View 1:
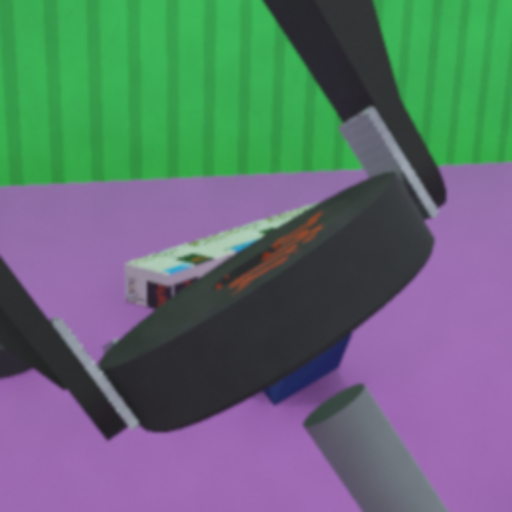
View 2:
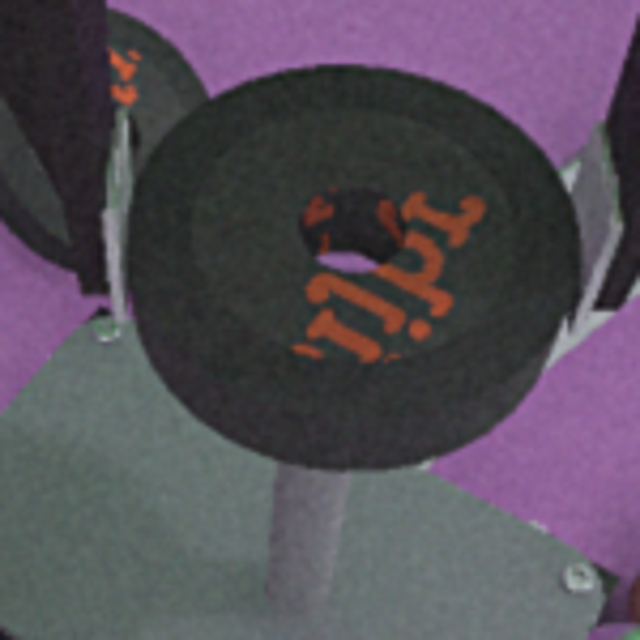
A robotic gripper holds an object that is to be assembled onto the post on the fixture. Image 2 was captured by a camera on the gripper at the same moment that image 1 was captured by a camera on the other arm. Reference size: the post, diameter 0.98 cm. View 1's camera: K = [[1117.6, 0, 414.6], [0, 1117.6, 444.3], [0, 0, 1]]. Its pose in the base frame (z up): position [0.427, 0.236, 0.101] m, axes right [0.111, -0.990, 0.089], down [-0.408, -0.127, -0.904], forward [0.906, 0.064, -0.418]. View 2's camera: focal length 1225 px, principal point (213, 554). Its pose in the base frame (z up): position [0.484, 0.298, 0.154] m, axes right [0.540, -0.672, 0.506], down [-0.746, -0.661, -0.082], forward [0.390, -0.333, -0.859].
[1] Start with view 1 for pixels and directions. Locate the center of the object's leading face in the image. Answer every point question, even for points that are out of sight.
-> (289, 333)

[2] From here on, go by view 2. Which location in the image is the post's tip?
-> (326, 371)

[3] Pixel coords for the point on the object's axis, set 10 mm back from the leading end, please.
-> (352, 229)

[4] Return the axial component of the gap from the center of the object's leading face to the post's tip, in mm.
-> 10.6 mm

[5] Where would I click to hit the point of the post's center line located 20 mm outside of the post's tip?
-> (342, 250)

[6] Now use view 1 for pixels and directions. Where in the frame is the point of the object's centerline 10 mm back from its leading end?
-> (246, 268)

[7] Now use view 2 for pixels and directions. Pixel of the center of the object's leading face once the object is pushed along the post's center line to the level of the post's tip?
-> (334, 353)

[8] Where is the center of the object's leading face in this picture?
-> (343, 293)

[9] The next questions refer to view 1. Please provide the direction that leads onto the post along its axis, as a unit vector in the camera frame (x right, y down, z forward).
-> [0.53, 0.80, 0.29]

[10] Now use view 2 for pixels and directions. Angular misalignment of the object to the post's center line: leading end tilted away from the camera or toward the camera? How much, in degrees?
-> Away, 1°

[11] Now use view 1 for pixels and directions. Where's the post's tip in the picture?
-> (333, 405)

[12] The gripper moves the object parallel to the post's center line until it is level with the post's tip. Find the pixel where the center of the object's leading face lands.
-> (334, 399)

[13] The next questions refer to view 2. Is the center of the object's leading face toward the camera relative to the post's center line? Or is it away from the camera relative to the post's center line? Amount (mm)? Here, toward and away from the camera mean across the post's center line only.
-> Away, 2.6 mm

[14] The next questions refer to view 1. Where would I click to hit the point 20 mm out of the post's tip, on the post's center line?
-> (246, 276)

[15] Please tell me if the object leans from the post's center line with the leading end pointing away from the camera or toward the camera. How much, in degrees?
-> Away, 1°

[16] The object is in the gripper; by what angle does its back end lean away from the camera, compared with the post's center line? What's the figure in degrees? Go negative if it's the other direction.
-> -1
